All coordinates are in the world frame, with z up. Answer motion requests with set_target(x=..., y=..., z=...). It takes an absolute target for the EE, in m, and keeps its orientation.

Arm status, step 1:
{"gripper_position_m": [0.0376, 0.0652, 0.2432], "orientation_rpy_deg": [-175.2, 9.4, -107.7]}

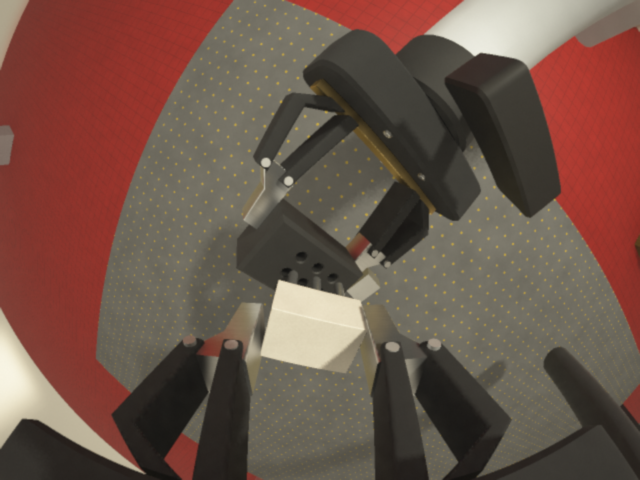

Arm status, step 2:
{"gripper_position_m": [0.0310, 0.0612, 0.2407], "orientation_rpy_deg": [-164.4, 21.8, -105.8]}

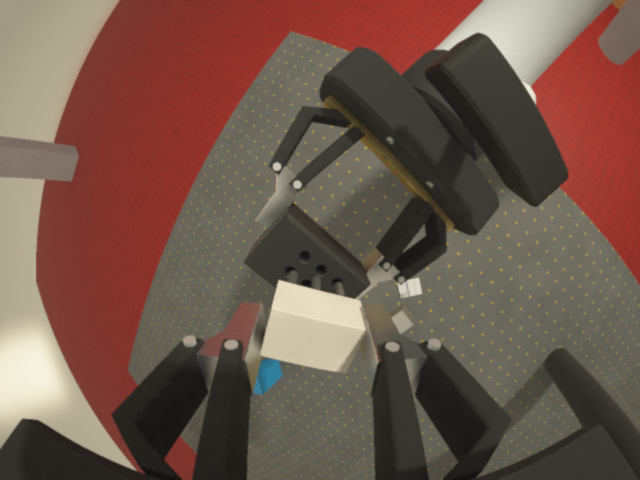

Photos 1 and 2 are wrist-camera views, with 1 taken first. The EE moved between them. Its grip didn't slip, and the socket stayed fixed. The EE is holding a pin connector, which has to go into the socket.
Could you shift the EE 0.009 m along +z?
set_target(x=0.0310, y=0.0612, z=0.2497)
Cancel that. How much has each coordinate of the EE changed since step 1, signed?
[-0.0066, -0.0040, -0.0025]
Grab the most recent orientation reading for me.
[-164.4, 21.8, -105.8]
